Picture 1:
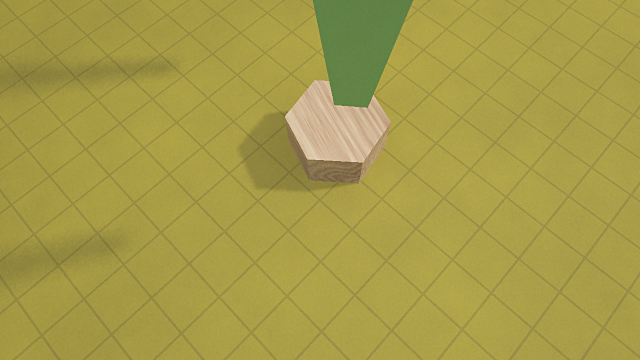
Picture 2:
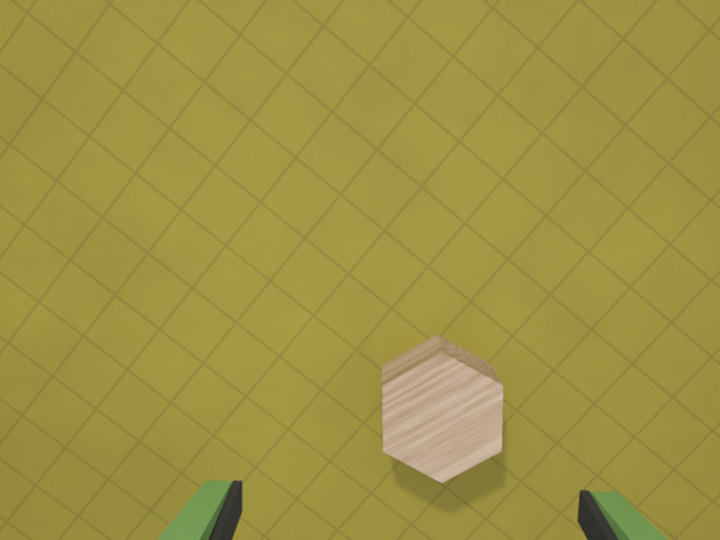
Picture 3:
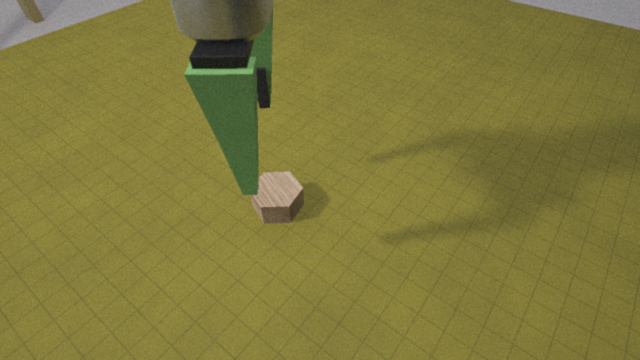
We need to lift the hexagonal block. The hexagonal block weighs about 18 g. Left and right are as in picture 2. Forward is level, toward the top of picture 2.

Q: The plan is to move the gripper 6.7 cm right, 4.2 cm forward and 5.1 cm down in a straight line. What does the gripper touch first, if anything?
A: Nothing
